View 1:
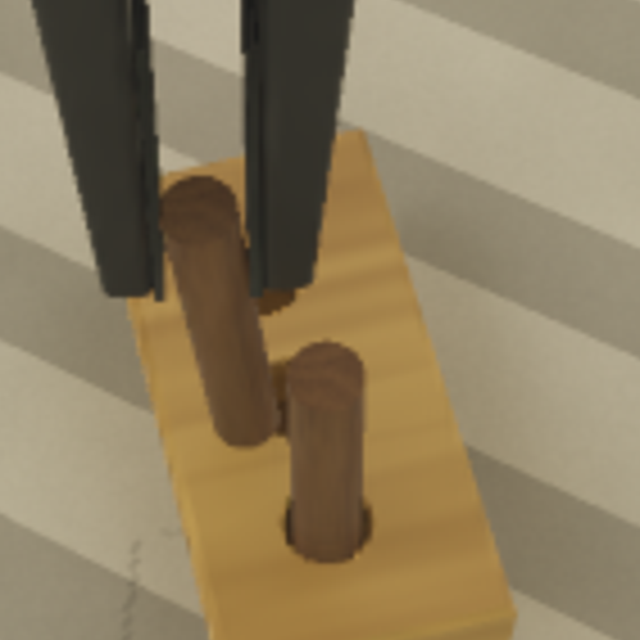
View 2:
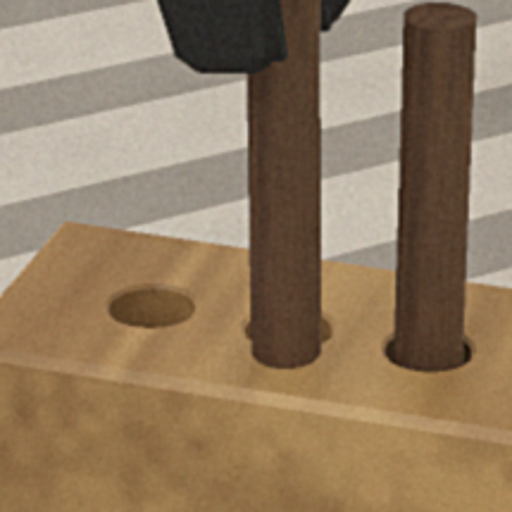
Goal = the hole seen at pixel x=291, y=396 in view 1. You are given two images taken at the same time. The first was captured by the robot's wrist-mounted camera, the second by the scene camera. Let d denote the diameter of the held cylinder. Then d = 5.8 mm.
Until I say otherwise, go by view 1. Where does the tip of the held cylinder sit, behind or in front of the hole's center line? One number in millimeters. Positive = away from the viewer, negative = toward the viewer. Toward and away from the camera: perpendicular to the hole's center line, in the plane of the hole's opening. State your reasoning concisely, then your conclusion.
View 1: bottom at [245, 418], hole at [291, 396]
View 2: bottom at [286, 350], hole at [288, 326]
Let g be the gap along the axis, d the offset away from view 1's camera, and s the offset to the right in view 1
s ≈ -4.1 mm
In view 1 it looks -1.8 mm out along the axis: 0.41 g + 0.91 d + 0.02 s = -1.8
In view 2 it looks -1.9 mm out along the axis: 0.88 g + 0.23 d + 0.43 s = -1.9
Solving: g = 0.4 mm, d = -2.1 mm
Answer: -2.1

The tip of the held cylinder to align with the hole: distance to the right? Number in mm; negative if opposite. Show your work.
Bottom at [245, 418], hole at [291, 396]
Gap along the axis ≈ 0.3 mm
Pushed straight in, it lands at [245, 420]
Its miss has a component of 47.3 px to the left
Scale that way ≈ 11.44 px/mm
Offset = 47.3 / 11.44 = 4.1 mm
Answer: 4.1

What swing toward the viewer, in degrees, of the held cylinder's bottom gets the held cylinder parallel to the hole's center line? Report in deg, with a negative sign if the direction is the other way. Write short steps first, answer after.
If it were straight, the held cylinder would be seen about 24° from end-on
It's seen about 23° from end-on
Its top leans 24 - 23 = 1° toward the viewer, so its bottom points away from the viewer
Answer: 1

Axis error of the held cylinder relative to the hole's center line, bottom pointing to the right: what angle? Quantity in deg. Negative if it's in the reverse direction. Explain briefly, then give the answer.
Bottom at [245, 418]
30 mm back along its center line: [210, 265]
If it were straight, that would be at [232, 260]
The difference has a component of 22.0 px to the left
At about 13.3 px/mm, that's 22.0 / 13.3 = 1.7 mm
Its top leans asin(1.7 / 30) = 3° that way, so its bottom points to the right
Answer: 3
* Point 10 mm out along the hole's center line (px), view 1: [289, 348]
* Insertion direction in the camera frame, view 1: [0.08, 0.44, 0.89]
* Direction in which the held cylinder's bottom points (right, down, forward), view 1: [0.13, 0.43, 0.89]
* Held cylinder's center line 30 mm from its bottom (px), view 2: [283, 22]
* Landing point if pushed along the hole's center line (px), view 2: [286, 353]
